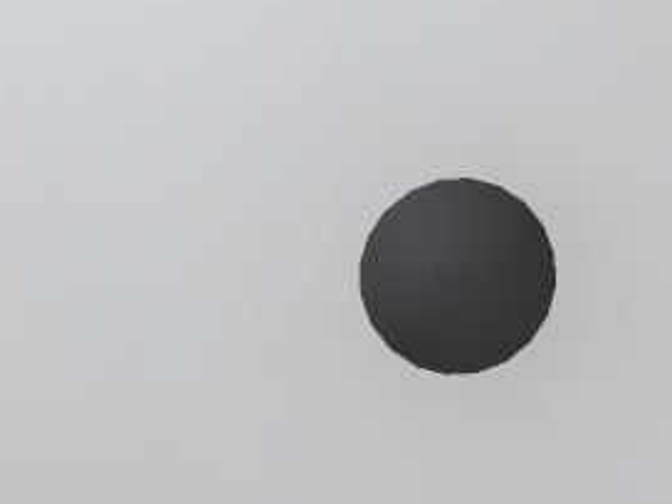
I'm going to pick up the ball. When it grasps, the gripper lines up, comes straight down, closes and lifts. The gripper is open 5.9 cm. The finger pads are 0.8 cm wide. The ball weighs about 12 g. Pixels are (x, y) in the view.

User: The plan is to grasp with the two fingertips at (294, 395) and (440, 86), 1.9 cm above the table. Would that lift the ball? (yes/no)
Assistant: no
